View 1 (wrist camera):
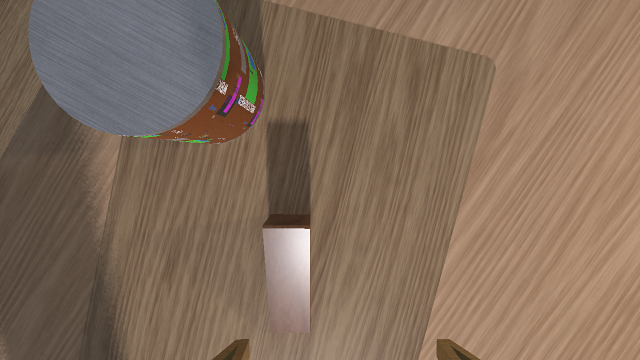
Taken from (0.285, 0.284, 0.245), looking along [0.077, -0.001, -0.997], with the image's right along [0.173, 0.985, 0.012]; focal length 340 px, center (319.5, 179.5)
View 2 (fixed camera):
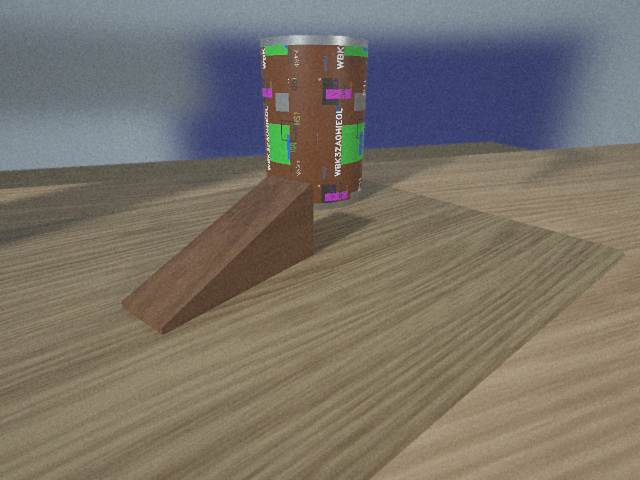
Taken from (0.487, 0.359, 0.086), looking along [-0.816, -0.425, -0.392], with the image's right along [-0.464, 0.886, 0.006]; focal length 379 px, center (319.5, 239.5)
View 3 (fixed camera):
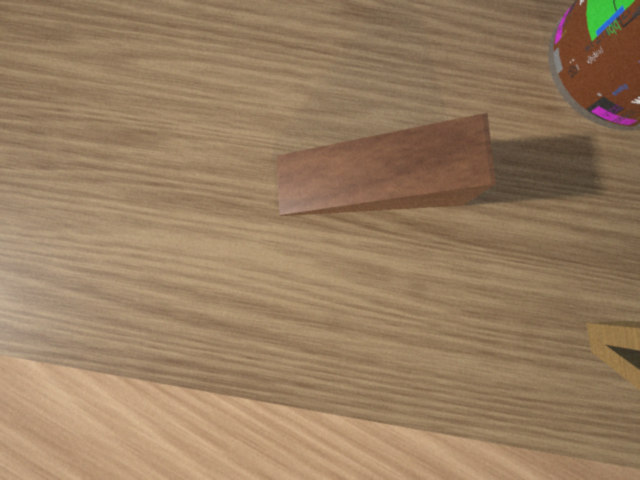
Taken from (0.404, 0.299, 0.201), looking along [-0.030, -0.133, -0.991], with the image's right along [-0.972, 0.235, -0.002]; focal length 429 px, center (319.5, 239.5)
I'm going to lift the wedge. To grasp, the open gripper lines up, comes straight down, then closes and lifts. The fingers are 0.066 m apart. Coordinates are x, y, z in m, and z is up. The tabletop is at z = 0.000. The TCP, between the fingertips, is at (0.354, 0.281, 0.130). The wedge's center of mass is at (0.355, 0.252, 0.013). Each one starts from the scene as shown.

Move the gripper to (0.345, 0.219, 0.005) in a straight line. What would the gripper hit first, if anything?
The wedge

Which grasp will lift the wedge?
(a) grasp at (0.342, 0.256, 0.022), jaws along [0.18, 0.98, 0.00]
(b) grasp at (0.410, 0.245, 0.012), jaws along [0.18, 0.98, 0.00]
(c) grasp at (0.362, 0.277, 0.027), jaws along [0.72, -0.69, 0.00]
(a)

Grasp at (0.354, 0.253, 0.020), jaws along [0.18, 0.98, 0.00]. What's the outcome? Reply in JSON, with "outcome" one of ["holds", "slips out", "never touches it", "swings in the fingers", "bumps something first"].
{"outcome": "holds"}
